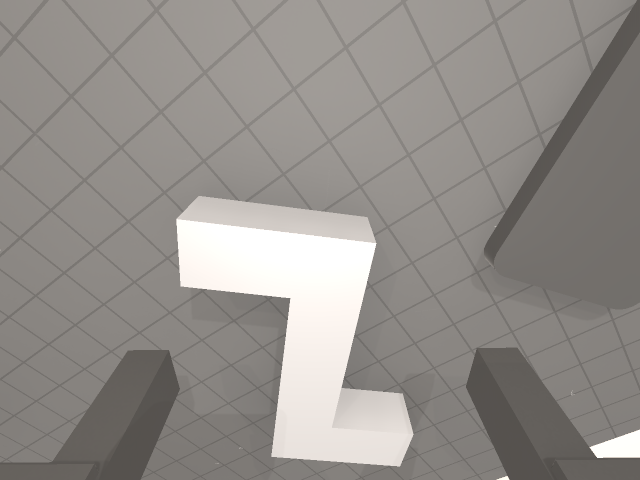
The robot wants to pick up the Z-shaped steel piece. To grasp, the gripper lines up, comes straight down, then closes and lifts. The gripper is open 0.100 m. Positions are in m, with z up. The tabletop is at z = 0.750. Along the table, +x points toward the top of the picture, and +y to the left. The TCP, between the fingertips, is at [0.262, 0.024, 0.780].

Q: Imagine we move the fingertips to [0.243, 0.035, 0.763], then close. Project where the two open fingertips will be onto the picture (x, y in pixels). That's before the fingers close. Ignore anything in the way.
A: [173, 370] and [417, 368]

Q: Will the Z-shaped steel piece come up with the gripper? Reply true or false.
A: true
